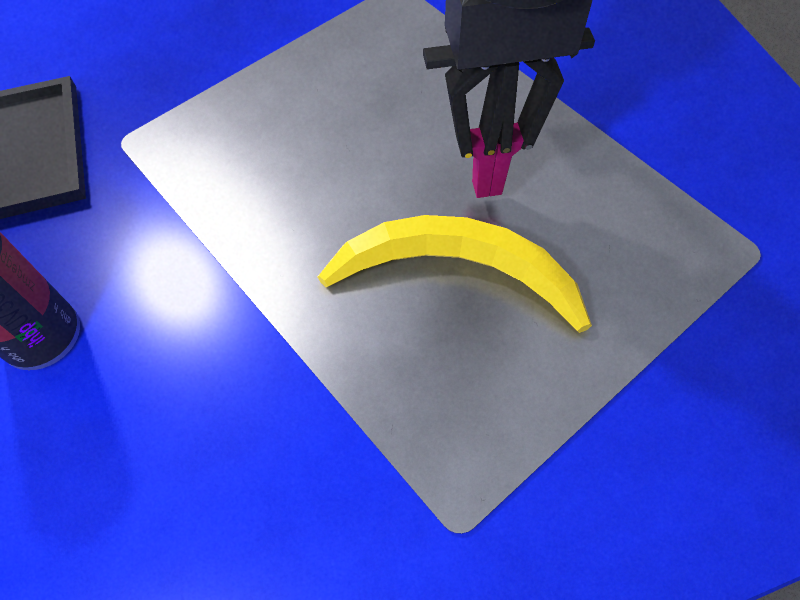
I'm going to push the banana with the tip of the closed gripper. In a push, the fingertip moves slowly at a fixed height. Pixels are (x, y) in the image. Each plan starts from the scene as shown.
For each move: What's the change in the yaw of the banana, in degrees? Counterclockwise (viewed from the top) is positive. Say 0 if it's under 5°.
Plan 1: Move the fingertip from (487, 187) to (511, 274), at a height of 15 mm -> -28
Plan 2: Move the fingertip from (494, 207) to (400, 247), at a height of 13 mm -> 20
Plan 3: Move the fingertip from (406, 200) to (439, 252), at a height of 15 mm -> 10
